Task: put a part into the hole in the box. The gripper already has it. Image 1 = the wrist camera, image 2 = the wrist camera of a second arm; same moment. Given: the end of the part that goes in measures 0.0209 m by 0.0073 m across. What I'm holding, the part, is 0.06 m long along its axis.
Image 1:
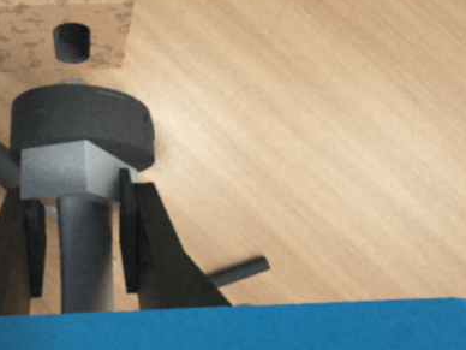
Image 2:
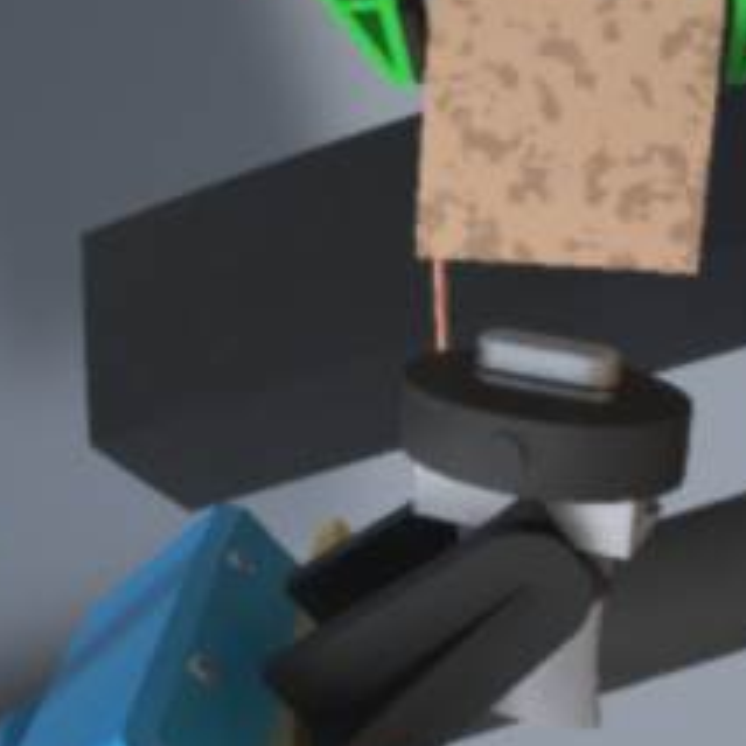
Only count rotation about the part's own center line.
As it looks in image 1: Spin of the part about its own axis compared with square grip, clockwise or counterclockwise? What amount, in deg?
counterclockwise, 24 degrees

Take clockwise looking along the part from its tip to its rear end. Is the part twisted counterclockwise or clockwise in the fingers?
clockwise

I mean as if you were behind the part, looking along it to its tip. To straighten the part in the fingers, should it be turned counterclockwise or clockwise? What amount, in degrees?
clockwise, 24 degrees

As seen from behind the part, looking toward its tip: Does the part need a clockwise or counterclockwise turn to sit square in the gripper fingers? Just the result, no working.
clockwise
